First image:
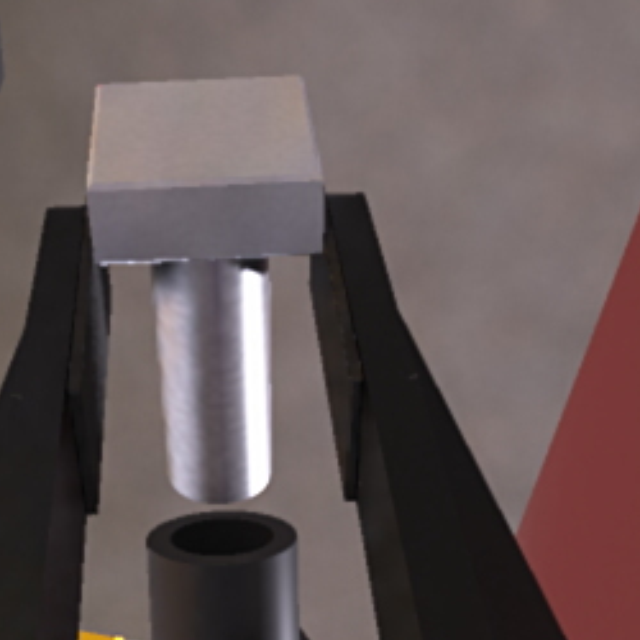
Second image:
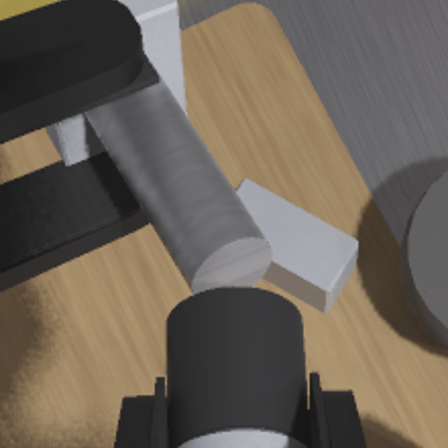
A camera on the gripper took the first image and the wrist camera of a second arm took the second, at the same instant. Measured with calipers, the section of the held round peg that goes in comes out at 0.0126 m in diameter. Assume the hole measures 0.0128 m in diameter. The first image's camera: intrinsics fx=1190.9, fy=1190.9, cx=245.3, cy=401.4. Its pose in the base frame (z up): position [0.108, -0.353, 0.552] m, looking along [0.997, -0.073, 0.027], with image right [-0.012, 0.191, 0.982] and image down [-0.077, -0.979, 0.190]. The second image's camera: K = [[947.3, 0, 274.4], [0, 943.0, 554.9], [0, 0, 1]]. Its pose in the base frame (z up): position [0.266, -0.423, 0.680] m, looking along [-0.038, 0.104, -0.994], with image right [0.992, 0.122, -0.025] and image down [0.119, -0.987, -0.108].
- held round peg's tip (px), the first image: (219, 467)
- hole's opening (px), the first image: (221, 536)
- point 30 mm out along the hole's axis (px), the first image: (213, 294)
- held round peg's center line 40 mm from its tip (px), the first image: (204, 172)
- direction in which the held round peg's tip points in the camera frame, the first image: [0.02, 0.77, 0.64]
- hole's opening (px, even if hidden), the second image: (234, 326)
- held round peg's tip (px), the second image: (232, 271)
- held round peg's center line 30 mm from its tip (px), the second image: (138, 120)
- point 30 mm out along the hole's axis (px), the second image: (226, 149)
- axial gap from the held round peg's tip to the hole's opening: 8.8 mm
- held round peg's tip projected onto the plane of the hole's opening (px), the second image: (234, 326)
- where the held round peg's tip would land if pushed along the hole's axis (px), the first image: (222, 536)

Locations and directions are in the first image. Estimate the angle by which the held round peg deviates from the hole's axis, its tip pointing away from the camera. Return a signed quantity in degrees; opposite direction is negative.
+25.3

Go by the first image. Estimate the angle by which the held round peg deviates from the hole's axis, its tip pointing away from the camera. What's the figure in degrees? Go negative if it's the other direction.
+25.3
